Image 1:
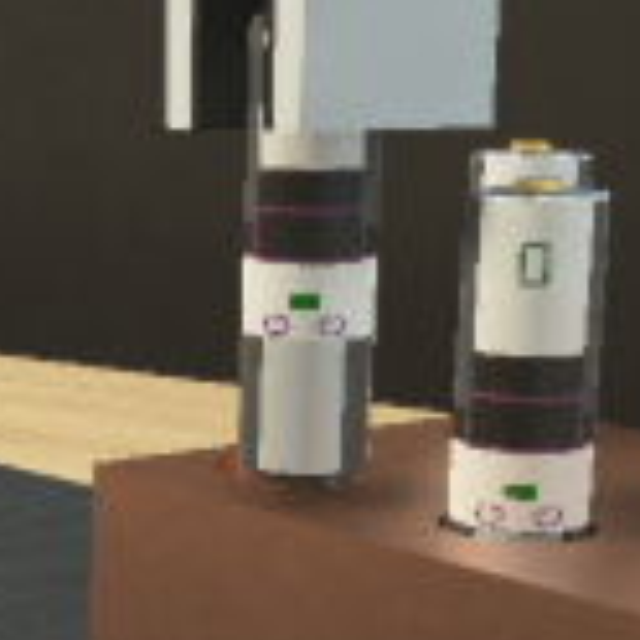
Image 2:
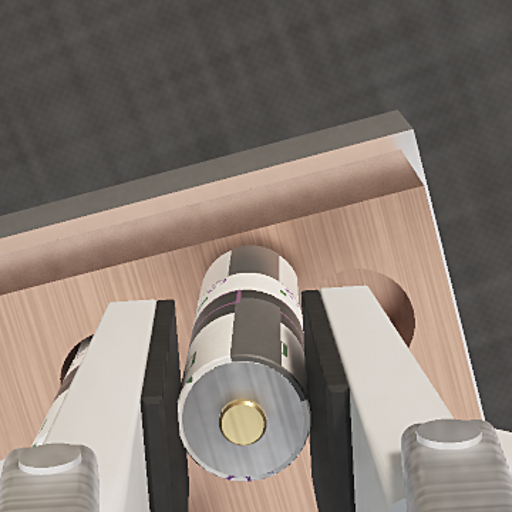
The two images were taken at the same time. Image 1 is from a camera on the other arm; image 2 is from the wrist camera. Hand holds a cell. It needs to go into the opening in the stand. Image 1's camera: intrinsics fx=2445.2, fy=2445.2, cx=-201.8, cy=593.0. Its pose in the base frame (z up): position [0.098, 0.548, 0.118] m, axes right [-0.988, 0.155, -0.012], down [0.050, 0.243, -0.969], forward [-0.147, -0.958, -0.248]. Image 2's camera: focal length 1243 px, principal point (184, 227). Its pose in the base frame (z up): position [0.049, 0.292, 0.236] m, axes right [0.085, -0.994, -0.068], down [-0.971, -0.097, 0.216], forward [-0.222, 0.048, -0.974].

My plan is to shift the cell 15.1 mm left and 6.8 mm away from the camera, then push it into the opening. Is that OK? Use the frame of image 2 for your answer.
No. That move goes the wrong way. Shift the cell 15.1 mm right and 6.8 mm away from the camera. Then push it straight in.
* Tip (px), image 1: (301, 470)
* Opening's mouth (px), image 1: (283, 466)
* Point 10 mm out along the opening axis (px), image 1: (286, 383)
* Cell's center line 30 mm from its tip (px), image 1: (312, 201)
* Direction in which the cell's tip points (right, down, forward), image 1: [0.01, 0.97, 0.25]
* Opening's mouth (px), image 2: (357, 323)
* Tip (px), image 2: (250, 292)
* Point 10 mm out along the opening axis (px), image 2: (362, 344)
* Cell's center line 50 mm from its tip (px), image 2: (243, 419)
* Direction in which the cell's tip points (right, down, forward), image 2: [0.07, -0.22, 0.97]
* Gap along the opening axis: 2.8 mm
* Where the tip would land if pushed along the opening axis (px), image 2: (251, 287)
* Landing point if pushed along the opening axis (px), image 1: (300, 495)
